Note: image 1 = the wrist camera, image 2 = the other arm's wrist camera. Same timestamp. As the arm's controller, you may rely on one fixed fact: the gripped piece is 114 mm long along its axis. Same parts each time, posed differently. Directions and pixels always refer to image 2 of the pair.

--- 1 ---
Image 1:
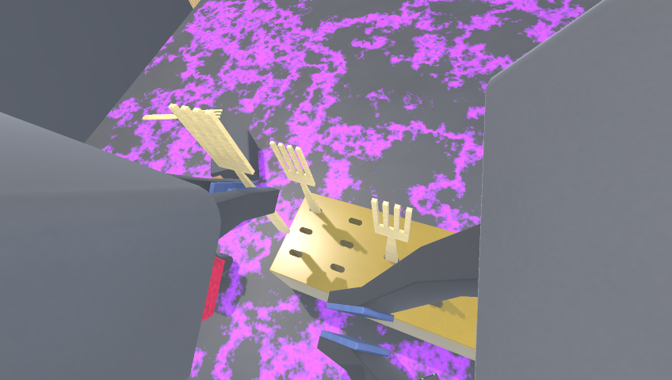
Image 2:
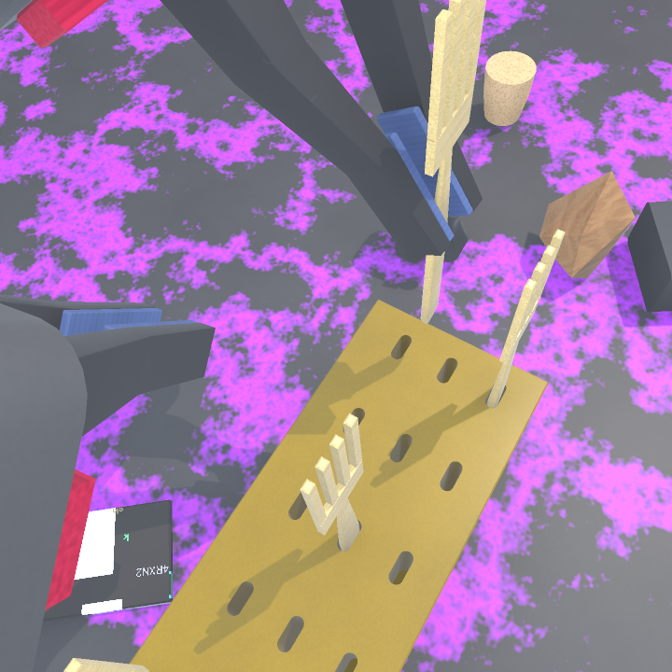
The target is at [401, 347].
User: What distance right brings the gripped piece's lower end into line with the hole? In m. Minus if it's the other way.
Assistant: -0.0083
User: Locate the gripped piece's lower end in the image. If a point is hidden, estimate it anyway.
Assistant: [428, 317]

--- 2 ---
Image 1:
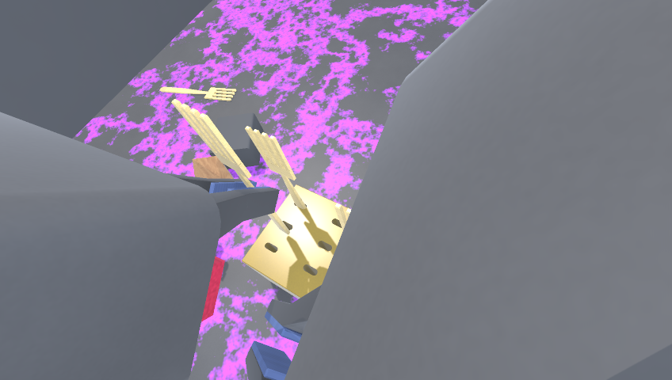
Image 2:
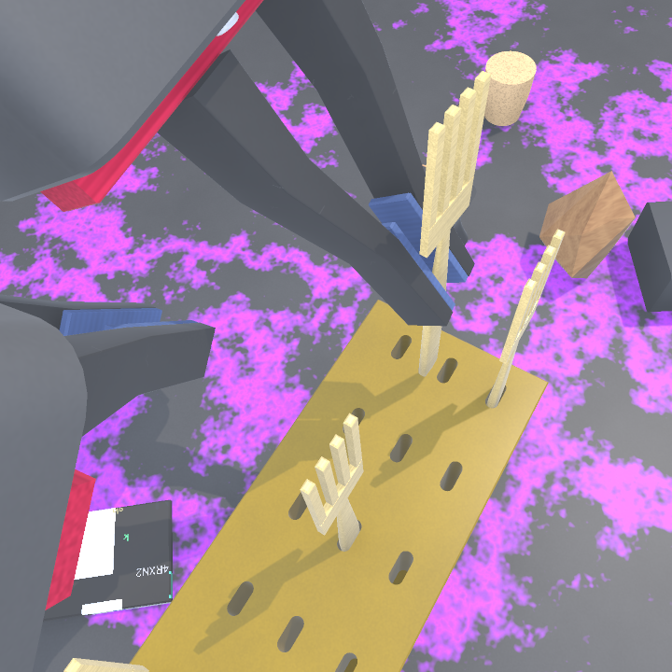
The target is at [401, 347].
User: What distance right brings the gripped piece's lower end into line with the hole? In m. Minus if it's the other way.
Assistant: -0.0093
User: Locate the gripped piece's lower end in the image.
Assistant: [427, 370]

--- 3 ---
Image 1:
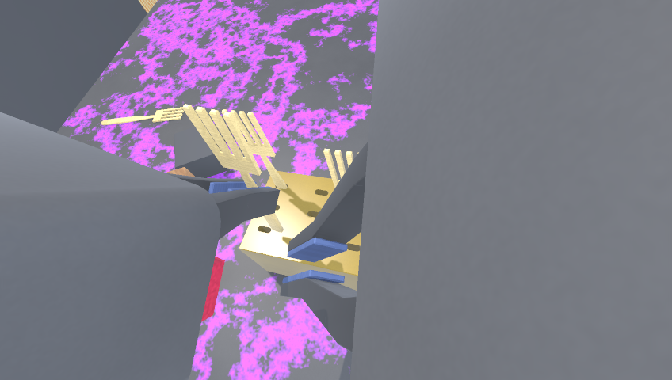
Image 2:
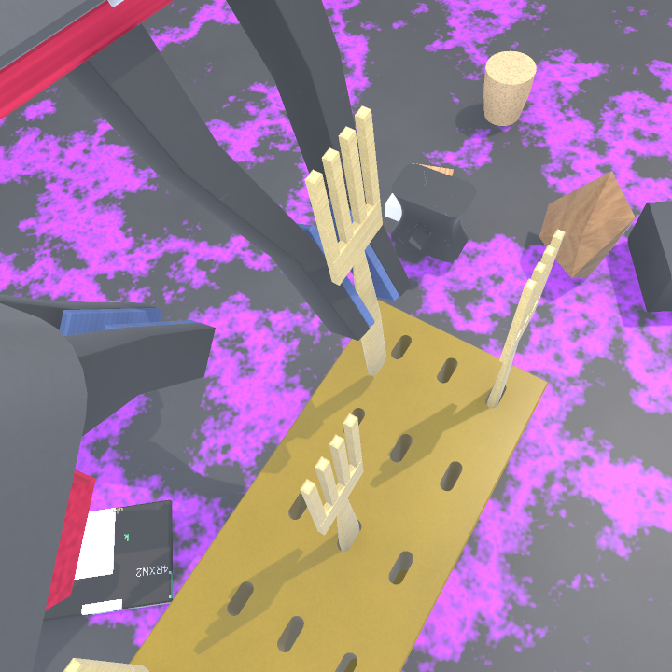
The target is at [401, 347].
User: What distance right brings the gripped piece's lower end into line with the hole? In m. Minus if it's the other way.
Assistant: 0.0079
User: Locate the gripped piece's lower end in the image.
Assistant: [378, 368]

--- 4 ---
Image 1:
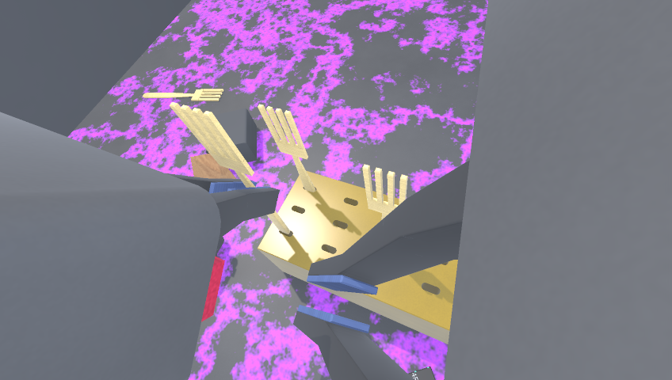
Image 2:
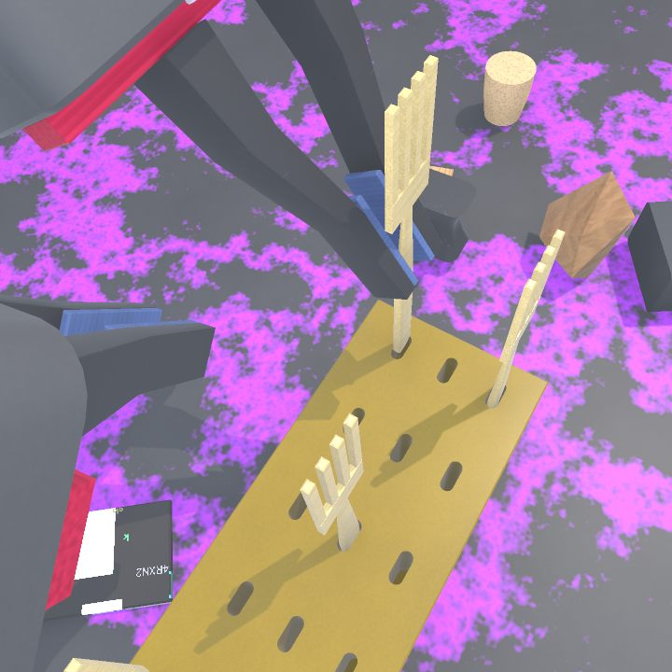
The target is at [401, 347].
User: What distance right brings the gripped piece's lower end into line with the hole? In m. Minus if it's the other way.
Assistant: 0.0000
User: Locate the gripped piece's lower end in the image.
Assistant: [401, 346]
